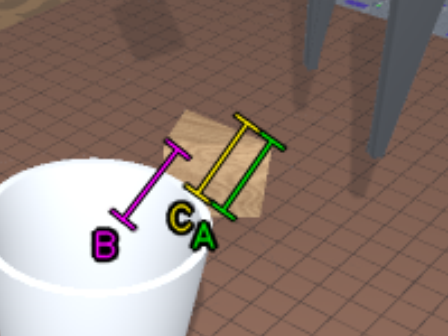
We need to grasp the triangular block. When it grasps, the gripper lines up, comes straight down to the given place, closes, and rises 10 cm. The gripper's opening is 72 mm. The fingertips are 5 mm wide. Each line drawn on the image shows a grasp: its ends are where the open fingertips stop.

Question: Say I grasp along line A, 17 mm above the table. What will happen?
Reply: It's held firmly, and lifts cleanly.
